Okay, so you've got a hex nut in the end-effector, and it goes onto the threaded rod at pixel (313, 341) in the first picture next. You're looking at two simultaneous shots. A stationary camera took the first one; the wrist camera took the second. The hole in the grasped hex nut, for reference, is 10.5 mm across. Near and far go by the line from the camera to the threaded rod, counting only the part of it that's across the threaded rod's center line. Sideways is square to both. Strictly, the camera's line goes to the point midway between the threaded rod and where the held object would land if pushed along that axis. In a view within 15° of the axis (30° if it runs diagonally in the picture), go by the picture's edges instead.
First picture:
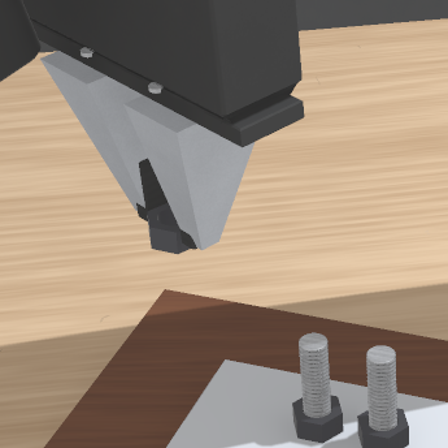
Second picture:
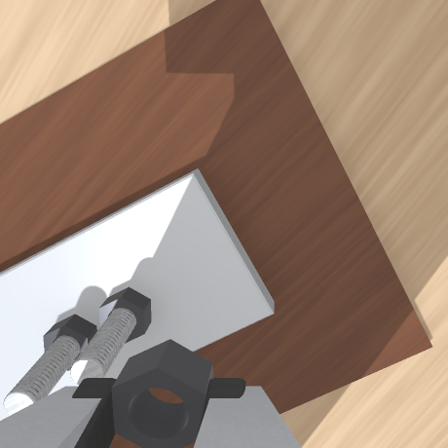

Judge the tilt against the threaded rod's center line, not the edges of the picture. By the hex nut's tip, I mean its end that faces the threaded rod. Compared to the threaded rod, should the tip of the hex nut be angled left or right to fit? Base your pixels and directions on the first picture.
Right.
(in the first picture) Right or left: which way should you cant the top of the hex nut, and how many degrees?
Left, 2.1 degrees
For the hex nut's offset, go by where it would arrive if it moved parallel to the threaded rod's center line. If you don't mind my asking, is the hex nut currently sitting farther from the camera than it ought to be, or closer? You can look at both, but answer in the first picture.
farther
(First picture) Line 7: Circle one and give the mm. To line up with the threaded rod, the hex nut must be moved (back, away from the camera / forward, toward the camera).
Forward, toward the camera, 12.6 mm
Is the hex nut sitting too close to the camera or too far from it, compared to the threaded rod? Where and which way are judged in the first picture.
Too far
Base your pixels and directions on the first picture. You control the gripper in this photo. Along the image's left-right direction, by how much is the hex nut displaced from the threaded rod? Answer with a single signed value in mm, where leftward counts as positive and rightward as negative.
+41.8 mm
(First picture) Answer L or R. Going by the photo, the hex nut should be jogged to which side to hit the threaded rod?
R
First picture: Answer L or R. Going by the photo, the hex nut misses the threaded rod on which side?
L
